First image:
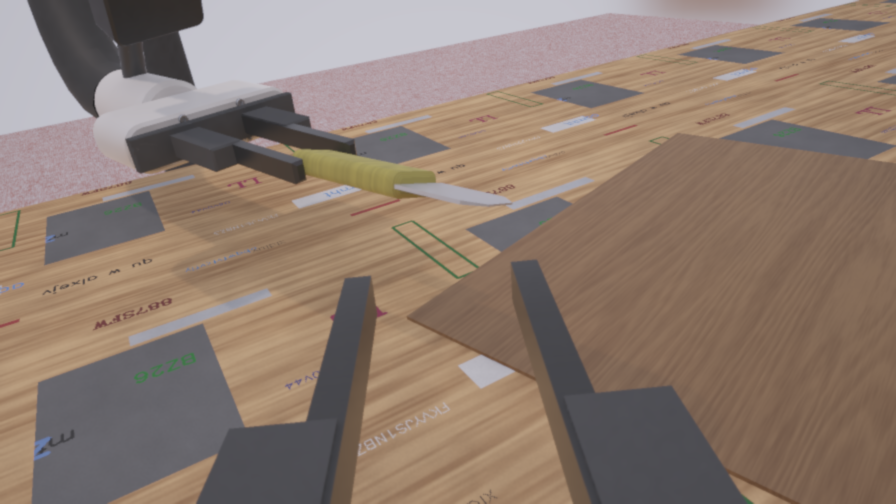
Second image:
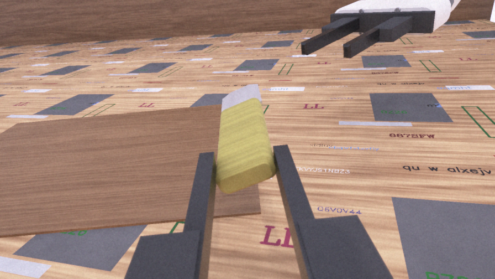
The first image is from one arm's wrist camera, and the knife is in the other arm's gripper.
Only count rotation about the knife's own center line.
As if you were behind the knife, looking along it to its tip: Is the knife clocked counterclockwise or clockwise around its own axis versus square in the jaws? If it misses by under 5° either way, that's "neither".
counterclockwise

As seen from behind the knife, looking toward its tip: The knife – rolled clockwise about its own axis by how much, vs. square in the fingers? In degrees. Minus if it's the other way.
-18

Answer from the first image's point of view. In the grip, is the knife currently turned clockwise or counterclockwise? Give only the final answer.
clockwise
